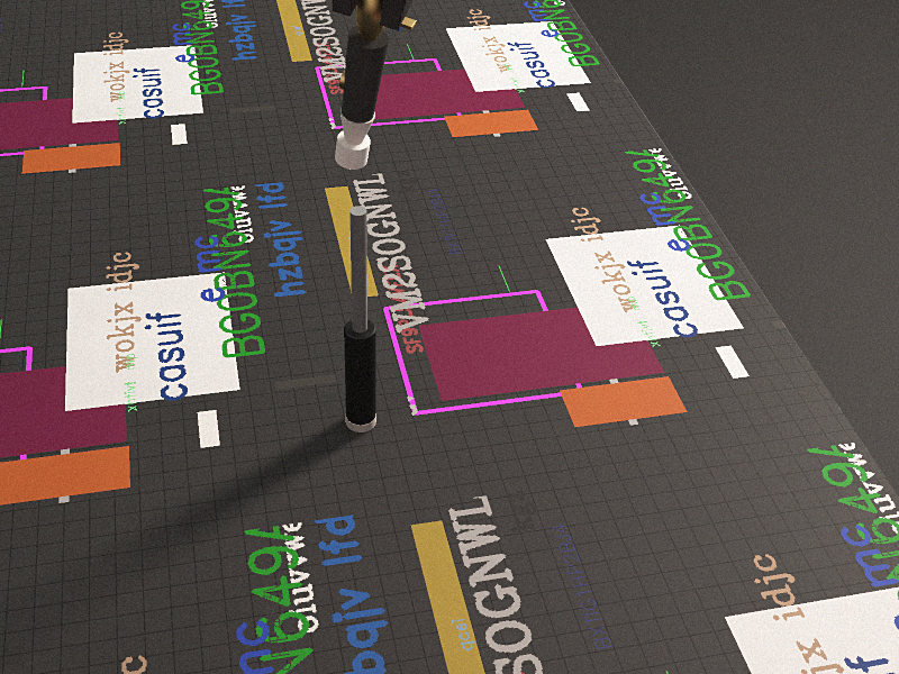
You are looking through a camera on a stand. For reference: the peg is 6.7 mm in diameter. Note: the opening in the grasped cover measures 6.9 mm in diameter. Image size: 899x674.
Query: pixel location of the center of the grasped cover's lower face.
[351, 159]
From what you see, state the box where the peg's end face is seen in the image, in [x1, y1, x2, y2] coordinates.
[349, 206, 366, 215]
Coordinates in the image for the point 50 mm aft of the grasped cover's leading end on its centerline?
[366, 49]
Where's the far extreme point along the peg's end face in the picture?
[358, 206]
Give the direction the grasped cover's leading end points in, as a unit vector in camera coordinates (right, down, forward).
[-0.17, 0.67, 0.72]
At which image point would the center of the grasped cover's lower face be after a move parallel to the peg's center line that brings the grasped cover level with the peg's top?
[351, 214]
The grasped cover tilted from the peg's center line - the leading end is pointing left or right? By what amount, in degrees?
Left, 7°
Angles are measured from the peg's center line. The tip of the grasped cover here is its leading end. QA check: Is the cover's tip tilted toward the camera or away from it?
The tip is tilted 7° away from the camera.
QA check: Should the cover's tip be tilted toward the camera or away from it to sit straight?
The tip should be tilted 7° toward the camera.
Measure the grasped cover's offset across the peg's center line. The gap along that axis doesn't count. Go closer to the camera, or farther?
Farther.
